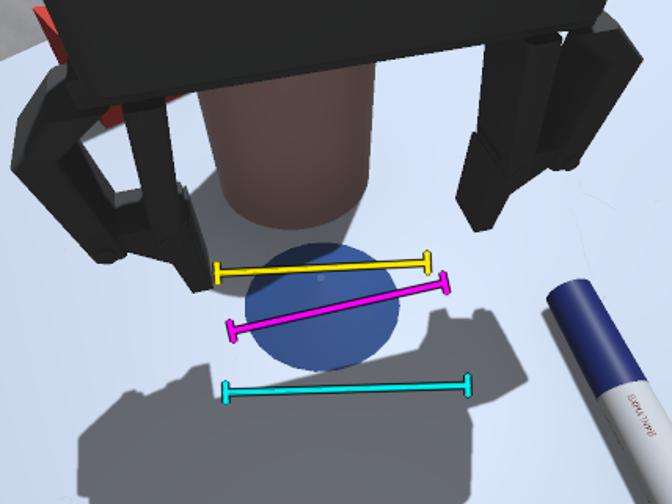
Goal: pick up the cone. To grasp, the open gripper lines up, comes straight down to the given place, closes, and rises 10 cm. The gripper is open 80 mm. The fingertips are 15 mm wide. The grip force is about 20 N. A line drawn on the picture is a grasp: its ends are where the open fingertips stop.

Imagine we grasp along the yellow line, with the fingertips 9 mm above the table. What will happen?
It slips out of the fingers as they lift.
